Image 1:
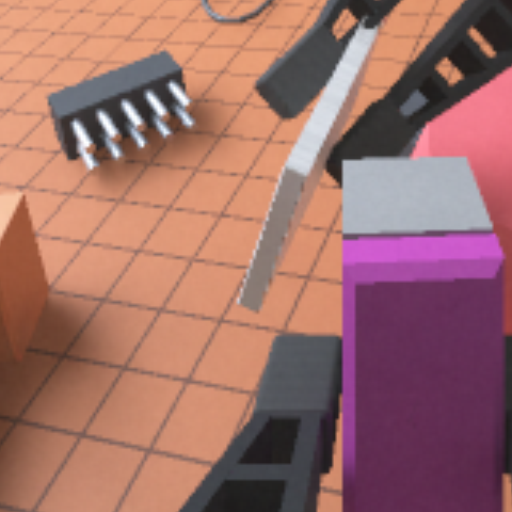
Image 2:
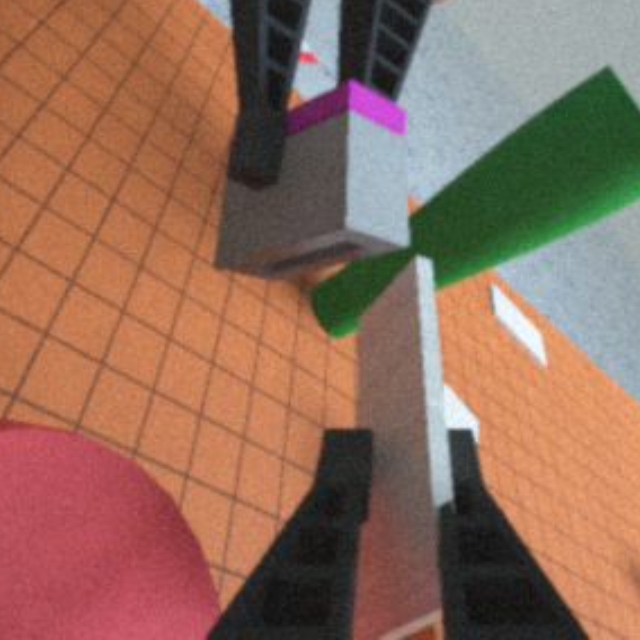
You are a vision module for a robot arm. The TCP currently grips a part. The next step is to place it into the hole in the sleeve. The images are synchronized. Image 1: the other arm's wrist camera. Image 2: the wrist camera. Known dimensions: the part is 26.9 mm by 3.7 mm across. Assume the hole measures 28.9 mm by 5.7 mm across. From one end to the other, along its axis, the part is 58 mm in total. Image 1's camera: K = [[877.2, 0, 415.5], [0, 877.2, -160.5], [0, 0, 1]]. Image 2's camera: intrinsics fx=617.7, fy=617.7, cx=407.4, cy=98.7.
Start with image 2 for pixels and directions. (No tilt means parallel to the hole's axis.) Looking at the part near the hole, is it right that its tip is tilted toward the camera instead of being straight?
No
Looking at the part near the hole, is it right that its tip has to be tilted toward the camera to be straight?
Yes
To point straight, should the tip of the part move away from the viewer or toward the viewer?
toward
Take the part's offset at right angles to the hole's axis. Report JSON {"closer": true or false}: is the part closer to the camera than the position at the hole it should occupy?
{"closer": false}
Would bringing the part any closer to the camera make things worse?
No
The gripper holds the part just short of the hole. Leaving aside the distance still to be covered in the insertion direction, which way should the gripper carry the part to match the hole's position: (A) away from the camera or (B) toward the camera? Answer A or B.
B
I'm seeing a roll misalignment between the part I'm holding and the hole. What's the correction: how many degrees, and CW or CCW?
19° CW
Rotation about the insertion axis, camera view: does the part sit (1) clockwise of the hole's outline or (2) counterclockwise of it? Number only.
2
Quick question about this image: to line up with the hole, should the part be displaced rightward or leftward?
It should be displaced leftward.
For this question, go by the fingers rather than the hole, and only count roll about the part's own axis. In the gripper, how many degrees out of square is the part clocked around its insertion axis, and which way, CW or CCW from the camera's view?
29° CW
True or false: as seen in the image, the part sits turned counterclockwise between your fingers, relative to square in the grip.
False
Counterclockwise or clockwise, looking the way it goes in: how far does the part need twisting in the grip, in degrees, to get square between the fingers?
counterclockwise, 29 degrees
